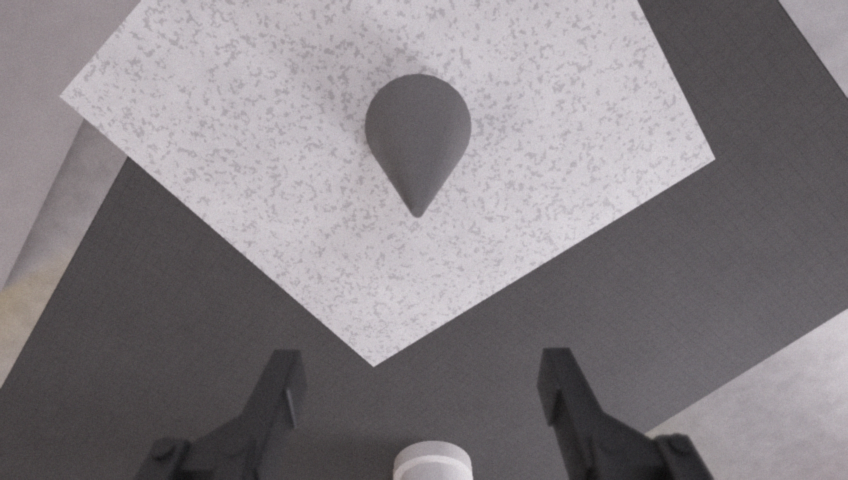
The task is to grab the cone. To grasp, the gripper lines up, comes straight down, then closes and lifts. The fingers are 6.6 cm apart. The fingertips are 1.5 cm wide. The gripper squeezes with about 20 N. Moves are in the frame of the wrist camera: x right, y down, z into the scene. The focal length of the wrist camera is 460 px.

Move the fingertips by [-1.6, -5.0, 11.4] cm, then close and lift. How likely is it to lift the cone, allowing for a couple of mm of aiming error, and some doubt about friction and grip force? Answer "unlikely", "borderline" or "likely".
borderline

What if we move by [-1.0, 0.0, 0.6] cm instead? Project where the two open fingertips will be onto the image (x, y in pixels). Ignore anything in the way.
[276, 363] and [501, 361]

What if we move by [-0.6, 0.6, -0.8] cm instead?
[272, 401] and [524, 399]
